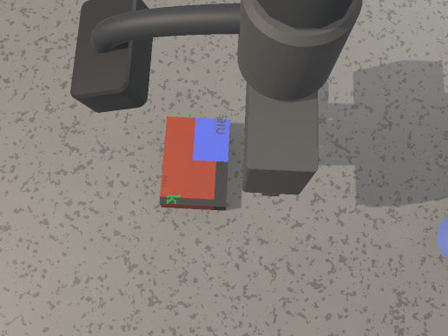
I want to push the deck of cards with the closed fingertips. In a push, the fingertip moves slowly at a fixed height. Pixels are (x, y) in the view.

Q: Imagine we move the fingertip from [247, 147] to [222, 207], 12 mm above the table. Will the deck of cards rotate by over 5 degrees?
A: Yes.
